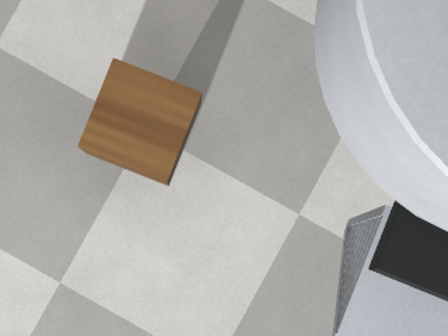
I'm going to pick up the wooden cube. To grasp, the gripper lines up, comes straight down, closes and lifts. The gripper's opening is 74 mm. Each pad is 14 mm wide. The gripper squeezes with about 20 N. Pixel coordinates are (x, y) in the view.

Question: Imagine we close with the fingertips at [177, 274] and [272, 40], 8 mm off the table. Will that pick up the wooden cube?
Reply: No
